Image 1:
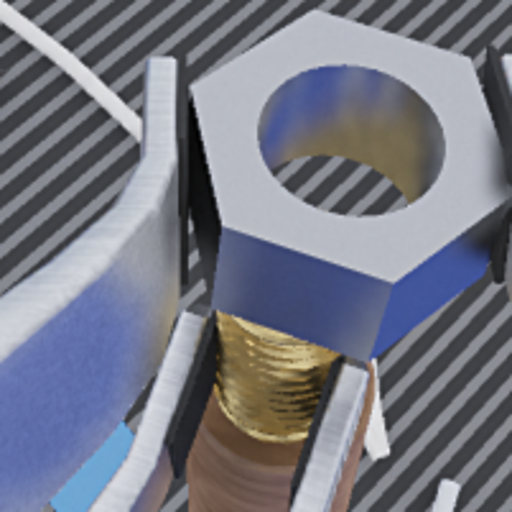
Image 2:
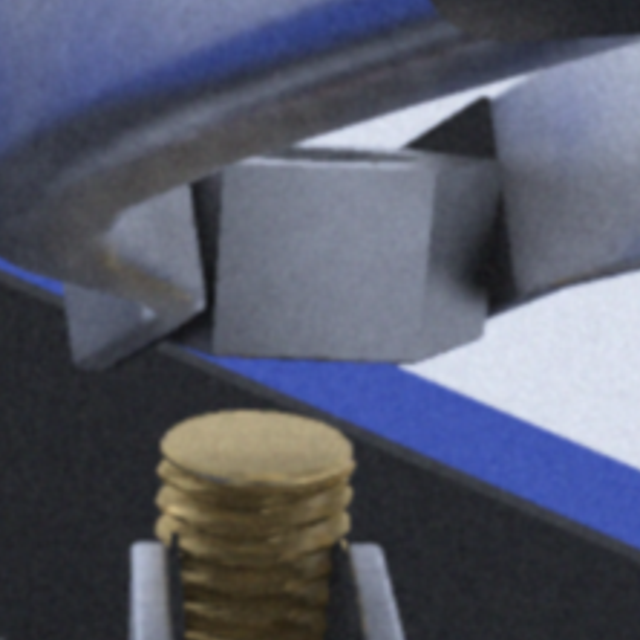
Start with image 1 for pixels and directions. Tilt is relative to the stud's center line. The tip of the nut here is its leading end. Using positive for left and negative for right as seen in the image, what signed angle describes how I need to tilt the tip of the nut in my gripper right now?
-3°

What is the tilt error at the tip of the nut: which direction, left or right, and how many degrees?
Left, 3°

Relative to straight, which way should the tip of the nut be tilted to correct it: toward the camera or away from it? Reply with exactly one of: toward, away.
away

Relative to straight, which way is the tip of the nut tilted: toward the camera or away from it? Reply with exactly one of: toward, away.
toward

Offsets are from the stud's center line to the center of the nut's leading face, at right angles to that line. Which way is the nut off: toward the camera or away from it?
Away from the camera, 1 mm.

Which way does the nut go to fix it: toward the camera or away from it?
Toward the camera, 1 mm.

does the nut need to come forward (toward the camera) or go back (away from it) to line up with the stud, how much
forward, 1 mm

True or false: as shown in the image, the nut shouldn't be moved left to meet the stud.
False

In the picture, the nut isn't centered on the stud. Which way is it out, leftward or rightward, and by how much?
Rightward, 3 mm

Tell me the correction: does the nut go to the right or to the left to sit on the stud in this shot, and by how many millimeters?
To the left, 3 millimeters
